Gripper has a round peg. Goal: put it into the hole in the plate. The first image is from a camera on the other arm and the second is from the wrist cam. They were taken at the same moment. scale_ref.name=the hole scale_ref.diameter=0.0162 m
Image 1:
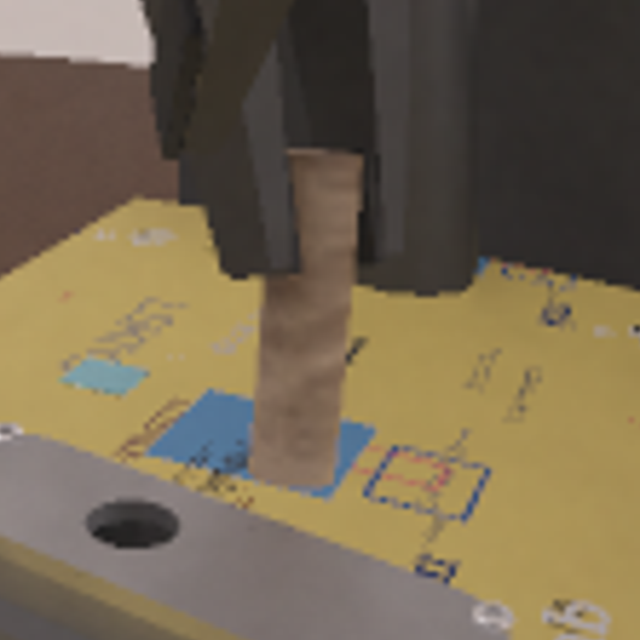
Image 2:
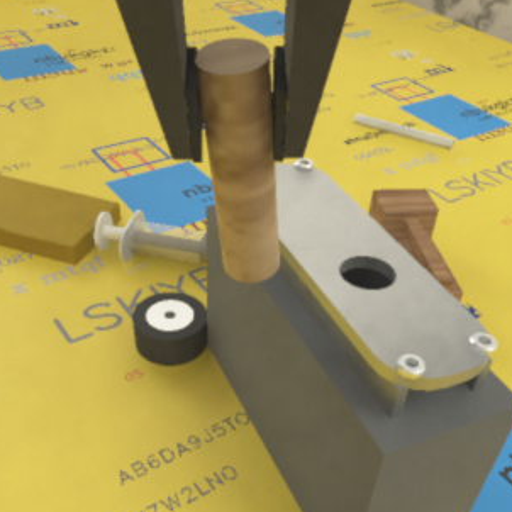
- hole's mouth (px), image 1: (132, 523)
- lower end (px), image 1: (291, 474)
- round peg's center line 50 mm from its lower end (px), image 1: (313, 197)
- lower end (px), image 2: (251, 262)
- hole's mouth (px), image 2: (367, 272)
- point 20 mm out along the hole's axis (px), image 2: (380, 209)
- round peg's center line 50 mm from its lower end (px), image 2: (235, 91)
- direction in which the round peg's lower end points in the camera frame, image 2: [0.05, 0.62, 0.78]
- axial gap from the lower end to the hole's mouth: 1.4 mm
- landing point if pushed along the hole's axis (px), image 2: (251, 267)
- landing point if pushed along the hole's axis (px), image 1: (290, 481)
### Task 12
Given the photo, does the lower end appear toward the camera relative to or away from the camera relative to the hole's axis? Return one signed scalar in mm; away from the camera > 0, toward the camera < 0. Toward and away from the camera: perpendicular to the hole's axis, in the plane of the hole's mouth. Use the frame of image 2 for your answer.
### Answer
-4.0
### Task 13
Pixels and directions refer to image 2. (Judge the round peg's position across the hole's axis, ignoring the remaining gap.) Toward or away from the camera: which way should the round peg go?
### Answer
Away from the camera
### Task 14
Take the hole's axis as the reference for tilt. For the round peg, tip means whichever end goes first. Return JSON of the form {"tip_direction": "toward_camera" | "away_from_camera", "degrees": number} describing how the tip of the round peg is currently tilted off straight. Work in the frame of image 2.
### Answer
{"tip_direction": "away_from_camera", "degrees": 8}
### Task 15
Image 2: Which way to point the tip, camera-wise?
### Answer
Toward the camera.
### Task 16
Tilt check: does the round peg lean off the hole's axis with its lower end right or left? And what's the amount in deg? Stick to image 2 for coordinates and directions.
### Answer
right, 5°
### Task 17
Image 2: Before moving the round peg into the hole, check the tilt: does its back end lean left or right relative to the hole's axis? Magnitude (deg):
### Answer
left, 5°
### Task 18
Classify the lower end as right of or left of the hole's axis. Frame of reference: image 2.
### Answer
left
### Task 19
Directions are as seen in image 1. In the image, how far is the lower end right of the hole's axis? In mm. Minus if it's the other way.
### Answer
27.0
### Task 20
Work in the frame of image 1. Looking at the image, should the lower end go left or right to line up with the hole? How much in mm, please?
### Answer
left, 27.0 mm
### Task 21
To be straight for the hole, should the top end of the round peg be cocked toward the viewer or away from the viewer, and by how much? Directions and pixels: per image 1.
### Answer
Toward the viewer, 10°
